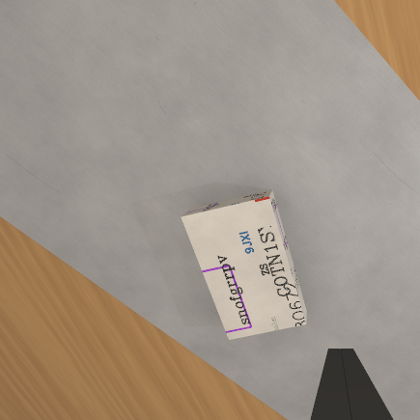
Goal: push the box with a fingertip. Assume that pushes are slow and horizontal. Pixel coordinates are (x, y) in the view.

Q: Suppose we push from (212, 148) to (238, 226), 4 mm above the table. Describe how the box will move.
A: It slides along with almost no turn.
